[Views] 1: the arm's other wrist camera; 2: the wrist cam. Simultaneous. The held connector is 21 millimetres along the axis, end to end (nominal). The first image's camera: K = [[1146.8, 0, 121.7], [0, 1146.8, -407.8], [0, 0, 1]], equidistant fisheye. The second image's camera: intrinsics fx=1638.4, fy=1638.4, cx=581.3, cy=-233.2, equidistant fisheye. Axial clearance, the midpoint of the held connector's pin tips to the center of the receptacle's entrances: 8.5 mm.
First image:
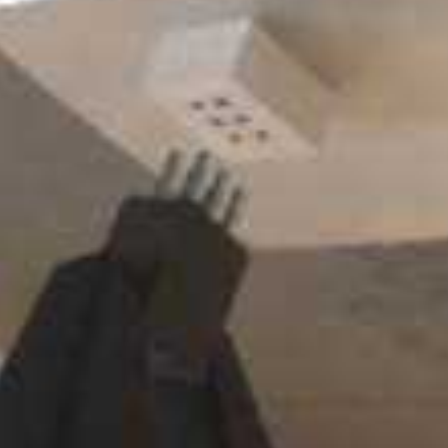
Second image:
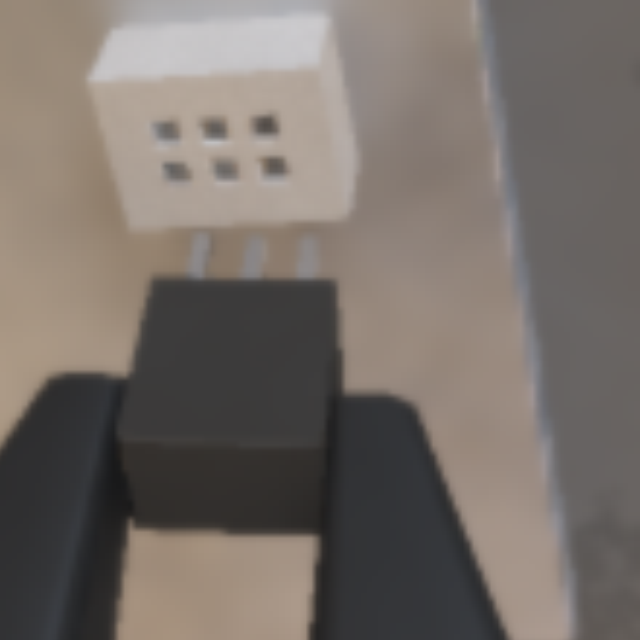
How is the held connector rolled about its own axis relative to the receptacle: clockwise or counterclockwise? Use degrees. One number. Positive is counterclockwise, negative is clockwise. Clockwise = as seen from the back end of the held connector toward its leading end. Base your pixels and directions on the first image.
-7
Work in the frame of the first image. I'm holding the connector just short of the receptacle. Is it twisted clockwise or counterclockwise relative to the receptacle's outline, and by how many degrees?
Clockwise, 7 degrees.
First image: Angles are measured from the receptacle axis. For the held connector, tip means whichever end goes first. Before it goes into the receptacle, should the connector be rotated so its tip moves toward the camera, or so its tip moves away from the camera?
It should be rotated so its tip moves toward the camera.
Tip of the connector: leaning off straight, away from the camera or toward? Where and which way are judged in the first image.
Away
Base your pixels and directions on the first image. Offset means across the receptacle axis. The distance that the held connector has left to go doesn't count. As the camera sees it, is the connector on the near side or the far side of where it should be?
the near side
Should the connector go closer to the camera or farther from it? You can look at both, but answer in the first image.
Farther
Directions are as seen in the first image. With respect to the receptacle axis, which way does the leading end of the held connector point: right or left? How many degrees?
1° right
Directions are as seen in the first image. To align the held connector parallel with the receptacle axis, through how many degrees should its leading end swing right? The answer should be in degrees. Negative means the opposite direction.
-1
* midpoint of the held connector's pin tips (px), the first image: (209, 172)
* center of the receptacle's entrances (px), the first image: (230, 122)
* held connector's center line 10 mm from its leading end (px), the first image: (176, 256)
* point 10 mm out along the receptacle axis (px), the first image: (201, 202)
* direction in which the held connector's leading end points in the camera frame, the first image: [0.36, -0.53, 0.77]
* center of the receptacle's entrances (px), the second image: (219, 152)
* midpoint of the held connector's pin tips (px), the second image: (258, 262)
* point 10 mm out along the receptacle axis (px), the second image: (193, 239)
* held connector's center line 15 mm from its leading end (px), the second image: (235, 420)
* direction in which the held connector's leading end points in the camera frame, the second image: [-0.07, -0.37, 0.93]
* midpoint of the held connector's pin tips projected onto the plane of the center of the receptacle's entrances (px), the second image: (276, 187)
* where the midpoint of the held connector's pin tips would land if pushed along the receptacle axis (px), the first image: (234, 102)
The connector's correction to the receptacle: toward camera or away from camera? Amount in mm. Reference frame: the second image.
Toward camera, 1.6 mm.
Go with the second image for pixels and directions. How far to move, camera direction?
1.6 mm toward the camera.
